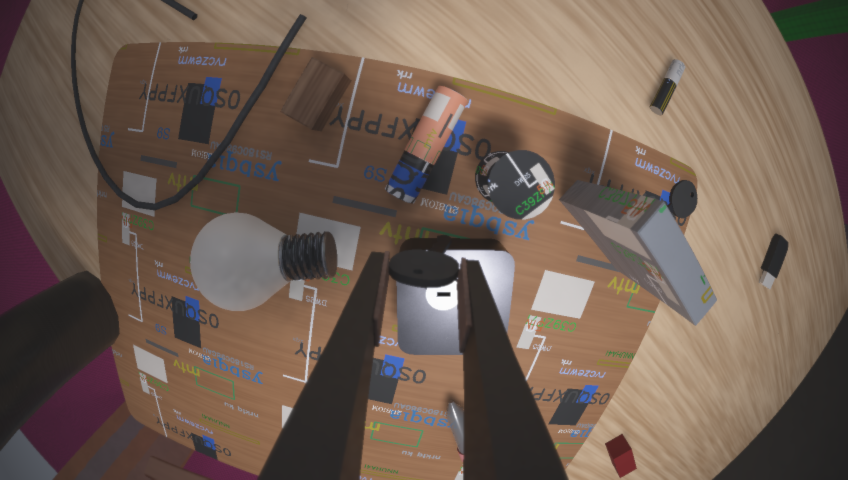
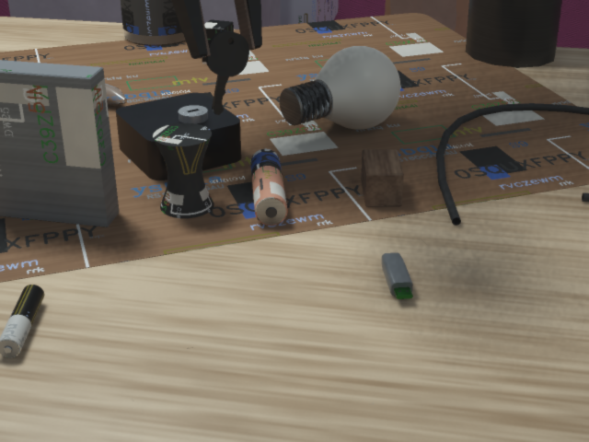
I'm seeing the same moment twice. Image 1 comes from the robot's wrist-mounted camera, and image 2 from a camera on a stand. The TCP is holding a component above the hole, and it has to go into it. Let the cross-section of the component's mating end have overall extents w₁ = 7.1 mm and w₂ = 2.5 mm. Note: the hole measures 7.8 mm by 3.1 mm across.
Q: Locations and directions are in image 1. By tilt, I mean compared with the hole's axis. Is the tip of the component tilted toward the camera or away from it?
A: toward
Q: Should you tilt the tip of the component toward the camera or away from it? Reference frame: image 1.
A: away
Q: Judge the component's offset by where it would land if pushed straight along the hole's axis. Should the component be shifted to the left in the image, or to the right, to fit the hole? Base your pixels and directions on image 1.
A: It should be shifted to the left.
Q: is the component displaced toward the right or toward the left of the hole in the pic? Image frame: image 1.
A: toward the right
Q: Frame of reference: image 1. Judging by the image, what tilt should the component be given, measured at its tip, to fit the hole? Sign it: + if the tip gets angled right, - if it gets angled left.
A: -17°
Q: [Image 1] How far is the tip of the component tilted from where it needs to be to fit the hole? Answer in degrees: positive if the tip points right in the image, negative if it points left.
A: +17°
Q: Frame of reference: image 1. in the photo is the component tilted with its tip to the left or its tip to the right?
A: right
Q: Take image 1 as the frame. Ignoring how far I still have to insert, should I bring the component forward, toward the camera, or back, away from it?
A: I should bring it back.
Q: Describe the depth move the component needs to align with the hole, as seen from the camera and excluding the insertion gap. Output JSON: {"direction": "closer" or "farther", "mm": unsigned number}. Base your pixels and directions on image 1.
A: {"direction": "farther", "mm": 32.8}
